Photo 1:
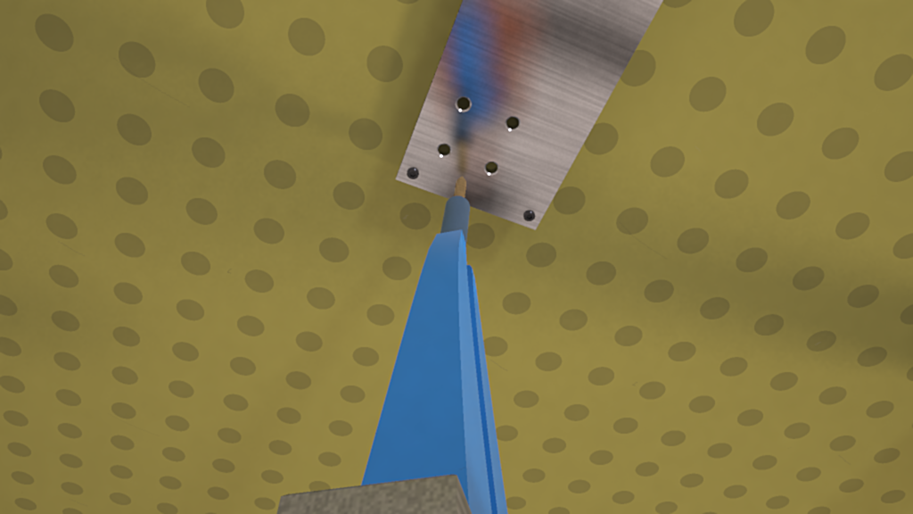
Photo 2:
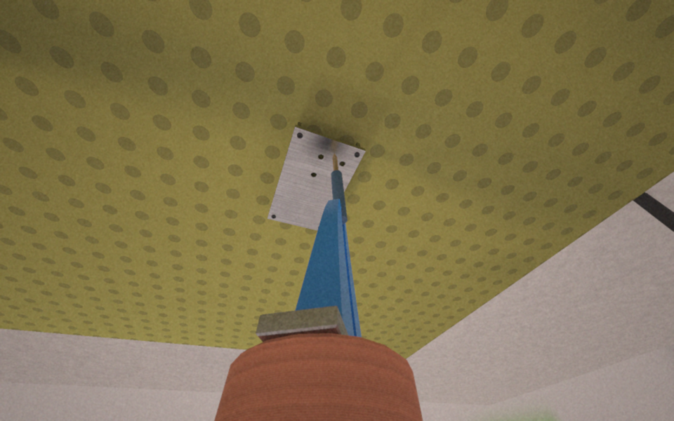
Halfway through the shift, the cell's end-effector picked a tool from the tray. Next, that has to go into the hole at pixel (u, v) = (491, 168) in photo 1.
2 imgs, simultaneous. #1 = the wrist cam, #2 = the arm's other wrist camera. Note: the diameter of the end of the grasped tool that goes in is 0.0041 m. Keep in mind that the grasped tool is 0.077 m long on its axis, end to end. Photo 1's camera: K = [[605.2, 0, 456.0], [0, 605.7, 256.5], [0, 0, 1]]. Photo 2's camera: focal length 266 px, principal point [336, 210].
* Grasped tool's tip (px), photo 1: [462, 176]
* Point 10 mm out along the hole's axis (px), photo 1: [492, 180]
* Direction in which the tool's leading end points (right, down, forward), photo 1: [0.06, -0.50, 0.86]
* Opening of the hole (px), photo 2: [320, 157]
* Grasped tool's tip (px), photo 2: [334, 153]
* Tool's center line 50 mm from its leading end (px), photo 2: [338, 194]
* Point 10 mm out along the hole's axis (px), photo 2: [320, 163]
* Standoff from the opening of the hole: 0.2 mm
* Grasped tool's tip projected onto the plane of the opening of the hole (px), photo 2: [334, 153]
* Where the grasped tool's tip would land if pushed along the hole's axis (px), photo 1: [462, 176]
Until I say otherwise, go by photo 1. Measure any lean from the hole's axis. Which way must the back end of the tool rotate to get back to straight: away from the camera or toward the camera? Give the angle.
Away from the camera, 4°
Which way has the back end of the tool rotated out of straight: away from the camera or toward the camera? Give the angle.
Toward the camera, 4°
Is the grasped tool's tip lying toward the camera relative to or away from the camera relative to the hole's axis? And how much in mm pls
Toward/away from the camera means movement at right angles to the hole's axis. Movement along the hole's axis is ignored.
Away, 3.6 mm
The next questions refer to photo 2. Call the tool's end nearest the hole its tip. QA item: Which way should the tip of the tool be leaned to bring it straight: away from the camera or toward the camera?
The tip should be leaned 4° away from the camera.
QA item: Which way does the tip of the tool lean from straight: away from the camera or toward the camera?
The tip leans 4° toward the camera.
